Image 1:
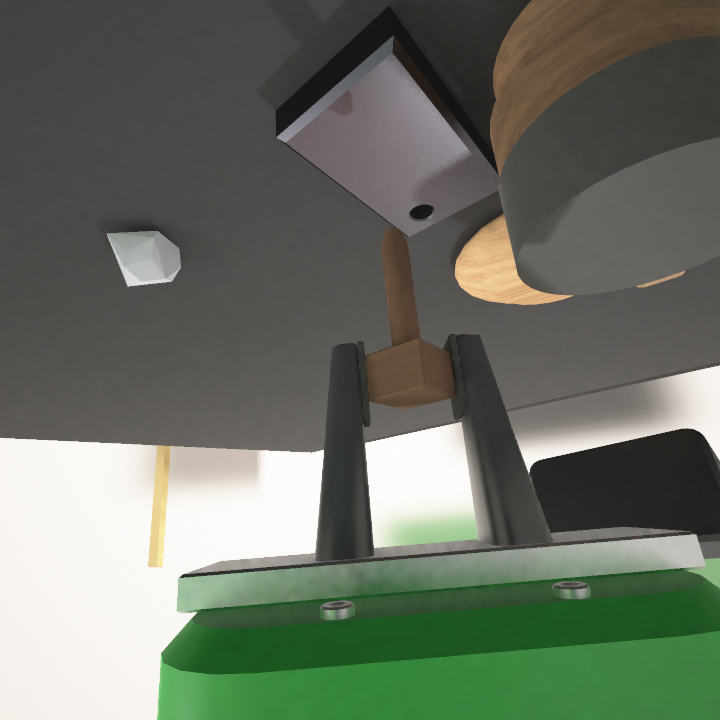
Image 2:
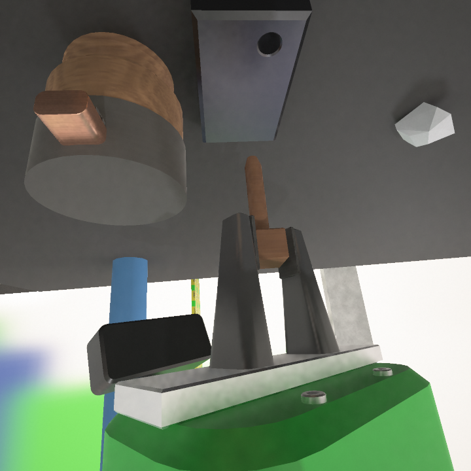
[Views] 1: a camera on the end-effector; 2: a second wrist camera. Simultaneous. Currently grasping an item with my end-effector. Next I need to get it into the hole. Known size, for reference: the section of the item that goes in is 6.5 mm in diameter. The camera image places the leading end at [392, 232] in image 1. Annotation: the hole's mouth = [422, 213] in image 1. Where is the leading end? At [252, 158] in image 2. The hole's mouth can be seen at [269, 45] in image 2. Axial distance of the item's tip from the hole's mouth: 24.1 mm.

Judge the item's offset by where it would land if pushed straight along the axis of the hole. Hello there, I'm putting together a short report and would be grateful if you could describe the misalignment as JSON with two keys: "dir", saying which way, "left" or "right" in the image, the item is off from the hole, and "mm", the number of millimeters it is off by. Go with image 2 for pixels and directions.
{"dir": "left", "mm": 11.5}
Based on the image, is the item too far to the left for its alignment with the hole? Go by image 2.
Yes
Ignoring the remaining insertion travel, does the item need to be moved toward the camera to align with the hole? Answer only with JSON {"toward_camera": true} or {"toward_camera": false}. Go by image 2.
{"toward_camera": true}
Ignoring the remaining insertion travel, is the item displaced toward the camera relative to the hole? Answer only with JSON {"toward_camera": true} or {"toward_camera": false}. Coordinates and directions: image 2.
{"toward_camera": false}
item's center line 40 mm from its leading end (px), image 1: [412, 389]
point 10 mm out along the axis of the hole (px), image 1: [426, 239]
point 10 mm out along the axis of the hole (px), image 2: [273, 67]
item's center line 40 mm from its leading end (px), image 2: [263, 257]
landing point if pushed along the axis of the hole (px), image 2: [246, 109]
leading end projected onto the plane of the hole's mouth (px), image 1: [383, 156]
